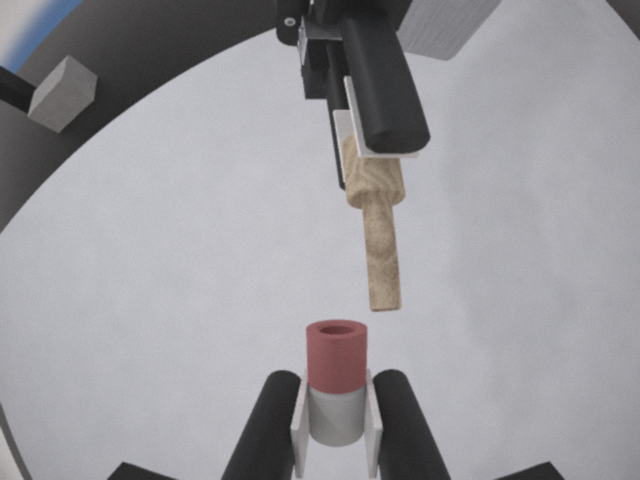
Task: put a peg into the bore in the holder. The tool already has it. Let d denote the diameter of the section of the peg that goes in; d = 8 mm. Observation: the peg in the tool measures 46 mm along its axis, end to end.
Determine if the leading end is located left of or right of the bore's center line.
Right
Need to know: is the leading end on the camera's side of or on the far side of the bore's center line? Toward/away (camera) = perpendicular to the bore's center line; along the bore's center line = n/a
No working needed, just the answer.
Far side
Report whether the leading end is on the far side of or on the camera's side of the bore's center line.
Far side
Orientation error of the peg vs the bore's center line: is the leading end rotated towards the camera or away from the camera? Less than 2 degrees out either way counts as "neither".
Towards
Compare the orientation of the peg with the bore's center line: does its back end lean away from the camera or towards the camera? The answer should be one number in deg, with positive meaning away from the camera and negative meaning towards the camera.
13.7
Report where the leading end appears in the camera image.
(386, 310)
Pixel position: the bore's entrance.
(336, 328)
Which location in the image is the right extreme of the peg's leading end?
(399, 309)
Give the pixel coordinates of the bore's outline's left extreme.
(319, 327)
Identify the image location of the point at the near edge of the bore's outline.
(335, 333)
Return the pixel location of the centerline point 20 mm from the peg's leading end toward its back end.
(379, 231)
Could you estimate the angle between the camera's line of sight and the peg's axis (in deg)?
88.8
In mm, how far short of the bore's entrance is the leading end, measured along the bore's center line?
3.0 mm
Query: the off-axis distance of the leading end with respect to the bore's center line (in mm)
12.6
